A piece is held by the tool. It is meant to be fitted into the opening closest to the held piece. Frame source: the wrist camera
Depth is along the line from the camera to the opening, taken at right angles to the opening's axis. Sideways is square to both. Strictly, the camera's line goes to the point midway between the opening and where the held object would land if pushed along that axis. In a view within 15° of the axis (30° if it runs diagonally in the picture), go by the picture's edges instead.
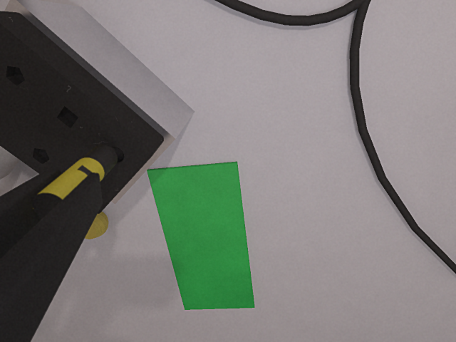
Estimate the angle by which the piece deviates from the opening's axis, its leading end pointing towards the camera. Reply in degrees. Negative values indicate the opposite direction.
-2
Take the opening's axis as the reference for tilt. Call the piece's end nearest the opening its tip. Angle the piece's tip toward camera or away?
toward
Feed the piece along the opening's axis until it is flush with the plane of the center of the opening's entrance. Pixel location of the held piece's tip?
[113, 148]
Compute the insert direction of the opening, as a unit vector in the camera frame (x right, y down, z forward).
[0.07, -0.44, 0.90]
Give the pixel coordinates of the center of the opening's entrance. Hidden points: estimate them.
[115, 155]
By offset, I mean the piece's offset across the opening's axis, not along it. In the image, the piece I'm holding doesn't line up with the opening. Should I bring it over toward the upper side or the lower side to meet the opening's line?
lower
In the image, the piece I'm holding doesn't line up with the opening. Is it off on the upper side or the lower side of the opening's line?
upper
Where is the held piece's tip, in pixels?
[109, 152]
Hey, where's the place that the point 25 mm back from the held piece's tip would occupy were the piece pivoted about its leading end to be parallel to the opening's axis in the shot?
[83, 174]
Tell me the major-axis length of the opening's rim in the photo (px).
17
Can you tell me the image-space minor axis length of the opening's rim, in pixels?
14
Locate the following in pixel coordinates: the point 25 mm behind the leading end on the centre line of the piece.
[85, 175]
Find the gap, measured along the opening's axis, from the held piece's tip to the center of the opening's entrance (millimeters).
4.9
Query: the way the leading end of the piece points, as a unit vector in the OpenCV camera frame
[0.03, -0.44, 0.90]
